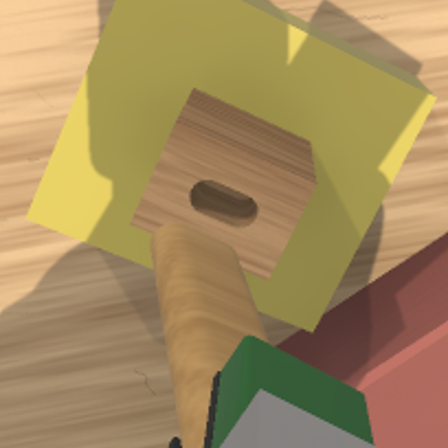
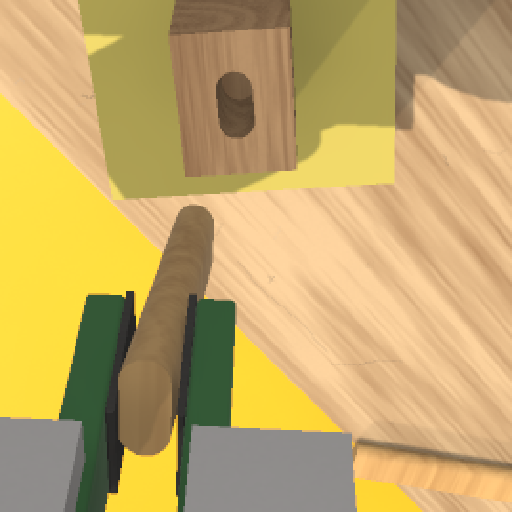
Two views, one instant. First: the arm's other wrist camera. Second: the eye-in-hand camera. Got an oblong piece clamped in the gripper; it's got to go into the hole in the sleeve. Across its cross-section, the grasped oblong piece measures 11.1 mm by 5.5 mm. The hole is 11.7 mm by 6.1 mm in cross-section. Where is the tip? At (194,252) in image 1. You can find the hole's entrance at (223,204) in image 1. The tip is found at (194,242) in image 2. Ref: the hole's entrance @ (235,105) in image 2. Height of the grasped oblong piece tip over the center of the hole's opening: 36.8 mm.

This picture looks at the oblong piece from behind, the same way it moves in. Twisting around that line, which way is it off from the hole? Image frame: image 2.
Clockwise.
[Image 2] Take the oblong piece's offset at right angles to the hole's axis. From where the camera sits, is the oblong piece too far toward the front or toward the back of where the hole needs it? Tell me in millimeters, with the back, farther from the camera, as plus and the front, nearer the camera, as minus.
+4.5 mm
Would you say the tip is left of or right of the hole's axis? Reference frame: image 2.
left
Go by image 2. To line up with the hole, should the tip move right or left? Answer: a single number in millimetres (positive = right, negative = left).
+4.5
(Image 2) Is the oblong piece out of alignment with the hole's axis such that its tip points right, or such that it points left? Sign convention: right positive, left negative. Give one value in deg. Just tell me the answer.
+3
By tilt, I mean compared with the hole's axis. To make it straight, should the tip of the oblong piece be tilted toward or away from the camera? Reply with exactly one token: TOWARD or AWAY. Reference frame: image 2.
TOWARD
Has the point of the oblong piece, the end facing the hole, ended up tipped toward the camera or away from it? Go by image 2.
Away from it
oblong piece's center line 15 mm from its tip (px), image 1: (211,314)
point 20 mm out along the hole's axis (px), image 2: (231,162)
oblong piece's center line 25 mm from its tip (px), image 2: (175,307)
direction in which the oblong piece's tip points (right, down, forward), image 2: [0.07, -0.48, 0.87]
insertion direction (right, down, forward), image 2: [0.03, -0.66, 0.75]
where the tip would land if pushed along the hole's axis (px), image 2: (206,128)
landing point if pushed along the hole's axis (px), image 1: (216,167)
